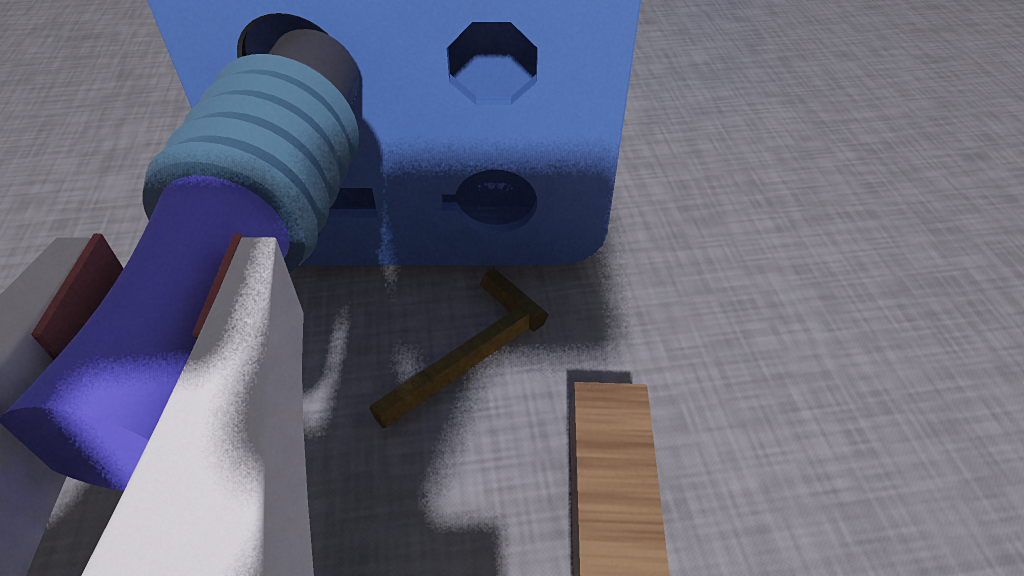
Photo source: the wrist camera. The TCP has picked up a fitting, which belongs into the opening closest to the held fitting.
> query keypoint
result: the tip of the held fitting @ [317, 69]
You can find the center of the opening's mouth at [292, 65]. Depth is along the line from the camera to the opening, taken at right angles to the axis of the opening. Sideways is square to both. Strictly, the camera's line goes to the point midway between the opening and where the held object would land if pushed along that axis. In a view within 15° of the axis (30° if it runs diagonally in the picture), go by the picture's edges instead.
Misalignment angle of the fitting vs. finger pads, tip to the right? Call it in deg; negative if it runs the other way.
6
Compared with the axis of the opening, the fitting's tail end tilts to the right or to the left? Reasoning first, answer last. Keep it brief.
Tip at [317, 69]
50 mm back along its center line: [221, 233]
If it were straight, that would be at [253, 235]
The difference has a component of 30.2 px to the left
At about 6.94 px/mm, that's 30.2 / 6.94 = 4.4 mm
Its tail end leans asin(4.4 / 50) = 5° that way, so its tip points to the right
Answer: Left
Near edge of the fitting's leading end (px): [331, 36]
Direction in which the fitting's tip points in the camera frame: [0.10, -0.74, 0.67]
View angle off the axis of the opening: 34 deg
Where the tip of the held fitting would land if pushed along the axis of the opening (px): [318, 66]
